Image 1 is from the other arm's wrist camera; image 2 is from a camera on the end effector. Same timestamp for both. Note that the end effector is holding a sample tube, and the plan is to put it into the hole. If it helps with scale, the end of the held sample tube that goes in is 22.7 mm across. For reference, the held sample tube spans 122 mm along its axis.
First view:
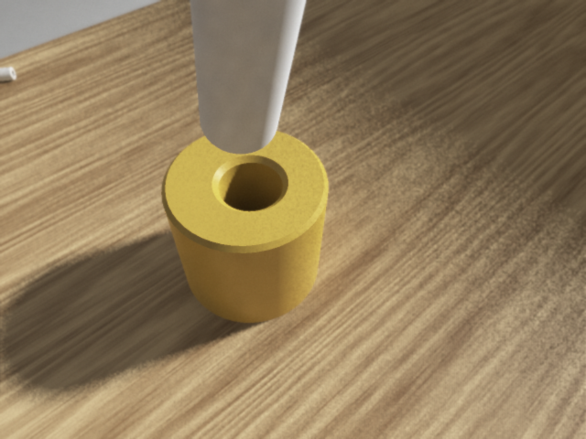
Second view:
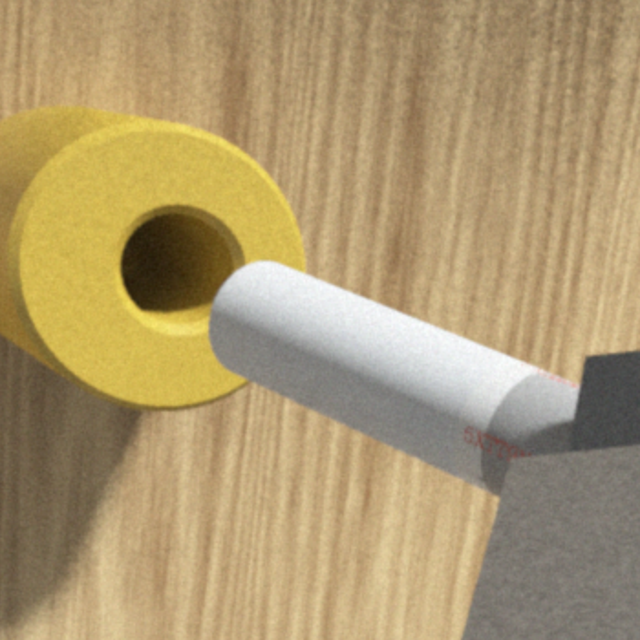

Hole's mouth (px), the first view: [250, 182]
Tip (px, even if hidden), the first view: [239, 121]
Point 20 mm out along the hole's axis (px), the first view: [247, 141]
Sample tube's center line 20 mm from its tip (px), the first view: [241, 79]
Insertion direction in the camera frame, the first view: [-0.03, 0.60, 0.80]
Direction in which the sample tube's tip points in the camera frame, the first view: [-0.15, 0.32, 0.93]
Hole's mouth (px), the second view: [182, 271]
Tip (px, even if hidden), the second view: [255, 318]
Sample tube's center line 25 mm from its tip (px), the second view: [349, 359]
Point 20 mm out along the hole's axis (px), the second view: [221, 286]
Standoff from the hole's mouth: 32 mm
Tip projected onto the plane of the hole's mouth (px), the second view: [190, 290]
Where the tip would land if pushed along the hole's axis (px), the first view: [245, 190]
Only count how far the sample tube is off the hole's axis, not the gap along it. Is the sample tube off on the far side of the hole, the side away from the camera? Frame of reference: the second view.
Yes
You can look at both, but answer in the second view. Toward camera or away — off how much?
3 mm away from the camera.
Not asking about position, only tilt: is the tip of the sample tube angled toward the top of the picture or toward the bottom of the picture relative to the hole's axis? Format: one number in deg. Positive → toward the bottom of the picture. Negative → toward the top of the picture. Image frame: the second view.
-1
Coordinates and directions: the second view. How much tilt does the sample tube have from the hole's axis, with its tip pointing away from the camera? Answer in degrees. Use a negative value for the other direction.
-19
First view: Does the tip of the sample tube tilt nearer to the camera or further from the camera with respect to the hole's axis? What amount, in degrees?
18° further
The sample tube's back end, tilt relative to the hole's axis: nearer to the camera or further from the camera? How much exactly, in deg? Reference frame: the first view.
18° nearer
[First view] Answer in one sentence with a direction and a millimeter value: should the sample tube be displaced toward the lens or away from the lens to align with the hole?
It should be displaced 4 mm away from the lens.
